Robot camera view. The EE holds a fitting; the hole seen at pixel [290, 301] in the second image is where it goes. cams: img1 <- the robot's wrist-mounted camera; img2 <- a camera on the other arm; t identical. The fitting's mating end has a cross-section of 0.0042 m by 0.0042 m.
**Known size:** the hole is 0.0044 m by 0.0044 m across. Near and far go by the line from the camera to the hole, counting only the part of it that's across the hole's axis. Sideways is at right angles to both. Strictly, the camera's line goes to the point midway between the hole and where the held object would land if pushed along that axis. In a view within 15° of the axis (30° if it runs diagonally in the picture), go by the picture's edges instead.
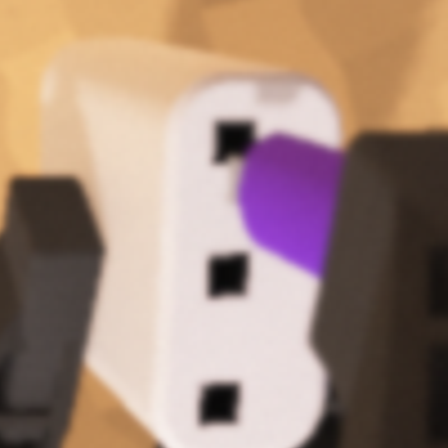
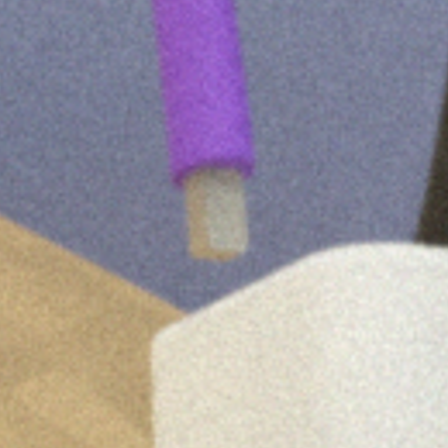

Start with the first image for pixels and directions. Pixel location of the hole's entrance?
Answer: (228, 275)

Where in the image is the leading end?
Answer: (245, 178)

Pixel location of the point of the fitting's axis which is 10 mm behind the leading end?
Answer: (285, 195)

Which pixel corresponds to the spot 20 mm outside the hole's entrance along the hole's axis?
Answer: (305, 323)

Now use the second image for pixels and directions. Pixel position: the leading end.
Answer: (219, 254)

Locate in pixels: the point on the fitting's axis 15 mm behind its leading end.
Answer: (205, 105)

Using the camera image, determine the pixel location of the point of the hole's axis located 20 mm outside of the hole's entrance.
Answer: (267, 80)

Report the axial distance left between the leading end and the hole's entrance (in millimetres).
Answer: 6.6

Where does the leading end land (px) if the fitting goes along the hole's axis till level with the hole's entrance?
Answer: (224, 324)

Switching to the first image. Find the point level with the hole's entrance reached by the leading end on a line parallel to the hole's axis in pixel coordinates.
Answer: (222, 168)

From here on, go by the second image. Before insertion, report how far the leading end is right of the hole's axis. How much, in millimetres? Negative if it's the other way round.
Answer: -6.2

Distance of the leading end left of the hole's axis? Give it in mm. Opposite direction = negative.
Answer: 6.2

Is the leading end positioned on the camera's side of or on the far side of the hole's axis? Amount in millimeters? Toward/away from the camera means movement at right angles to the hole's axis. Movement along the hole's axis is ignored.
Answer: 8.9 mm to the far side

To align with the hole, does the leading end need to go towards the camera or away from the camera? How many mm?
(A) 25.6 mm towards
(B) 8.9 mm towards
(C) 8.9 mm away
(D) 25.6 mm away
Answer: B

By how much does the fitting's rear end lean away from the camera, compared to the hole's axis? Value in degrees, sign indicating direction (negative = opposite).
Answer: 0

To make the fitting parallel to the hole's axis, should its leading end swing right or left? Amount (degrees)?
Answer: 0°

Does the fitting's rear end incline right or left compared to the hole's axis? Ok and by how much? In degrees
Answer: 0°

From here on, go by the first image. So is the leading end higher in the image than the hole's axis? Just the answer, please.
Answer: Yes

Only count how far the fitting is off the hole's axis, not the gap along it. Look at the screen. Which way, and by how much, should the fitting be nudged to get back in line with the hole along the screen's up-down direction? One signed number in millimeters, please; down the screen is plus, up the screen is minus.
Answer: +9.1 mm

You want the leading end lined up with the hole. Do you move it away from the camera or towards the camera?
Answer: Away

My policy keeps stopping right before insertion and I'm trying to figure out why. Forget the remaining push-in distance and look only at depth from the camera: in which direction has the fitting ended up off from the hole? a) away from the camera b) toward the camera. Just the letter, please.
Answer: b
